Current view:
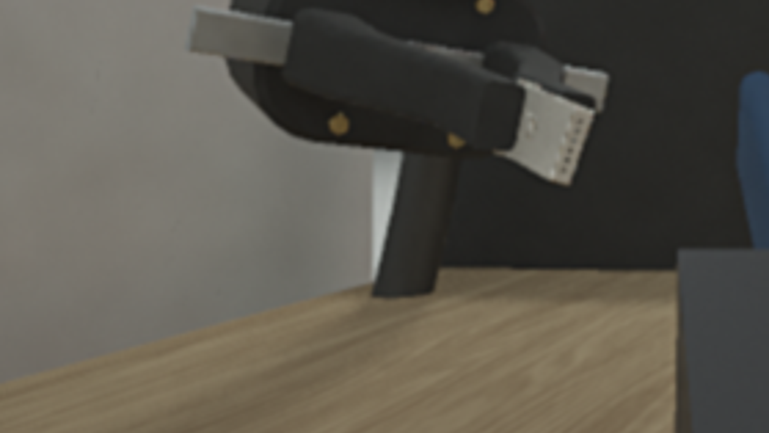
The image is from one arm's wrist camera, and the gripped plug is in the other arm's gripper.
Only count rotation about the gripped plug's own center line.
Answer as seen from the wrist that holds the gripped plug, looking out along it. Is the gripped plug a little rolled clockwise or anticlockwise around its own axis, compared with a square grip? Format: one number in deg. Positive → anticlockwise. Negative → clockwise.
9
